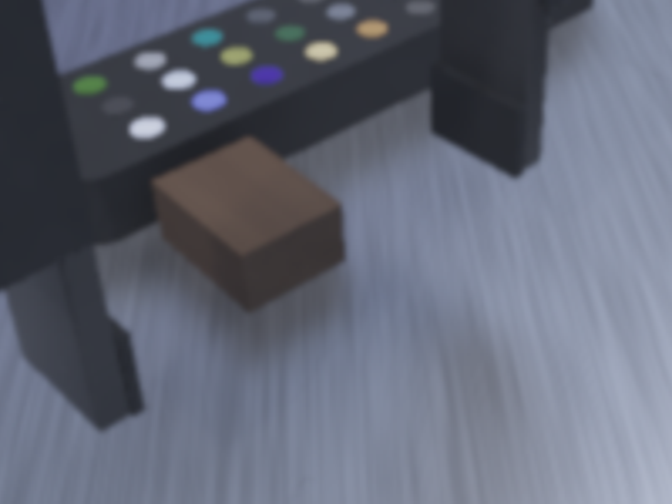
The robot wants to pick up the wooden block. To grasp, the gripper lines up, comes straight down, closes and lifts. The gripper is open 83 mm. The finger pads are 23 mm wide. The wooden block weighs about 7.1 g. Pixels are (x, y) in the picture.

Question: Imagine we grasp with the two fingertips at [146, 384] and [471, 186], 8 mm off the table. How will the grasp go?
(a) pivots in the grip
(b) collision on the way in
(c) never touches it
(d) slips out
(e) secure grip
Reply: e
